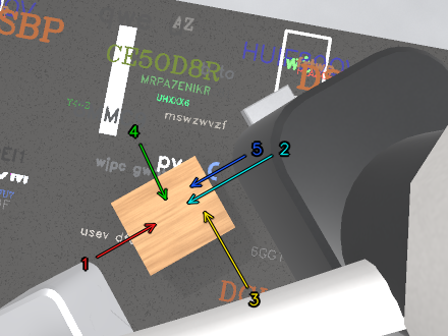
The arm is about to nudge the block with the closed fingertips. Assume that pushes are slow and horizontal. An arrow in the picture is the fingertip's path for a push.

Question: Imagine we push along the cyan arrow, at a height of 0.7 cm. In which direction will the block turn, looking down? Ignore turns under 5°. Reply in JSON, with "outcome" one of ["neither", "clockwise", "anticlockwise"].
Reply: {"outcome": "neither"}
